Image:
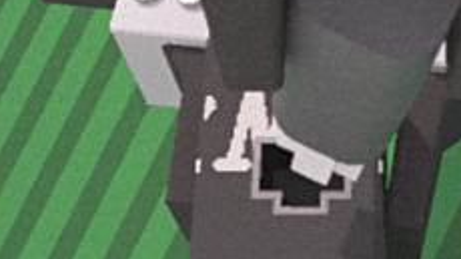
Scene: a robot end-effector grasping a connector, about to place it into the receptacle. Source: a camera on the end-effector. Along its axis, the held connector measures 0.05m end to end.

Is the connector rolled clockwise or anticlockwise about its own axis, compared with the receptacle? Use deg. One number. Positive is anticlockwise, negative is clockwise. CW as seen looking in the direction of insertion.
-24

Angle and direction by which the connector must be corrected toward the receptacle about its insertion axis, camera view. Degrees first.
24° counterclockwise
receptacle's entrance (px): [302, 167]
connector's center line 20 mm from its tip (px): [343, 92]
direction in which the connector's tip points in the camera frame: [-0.17, 0.36, 0.92]
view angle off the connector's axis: 17°
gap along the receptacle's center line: 12 mm
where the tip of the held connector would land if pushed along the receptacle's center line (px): [332, 165]
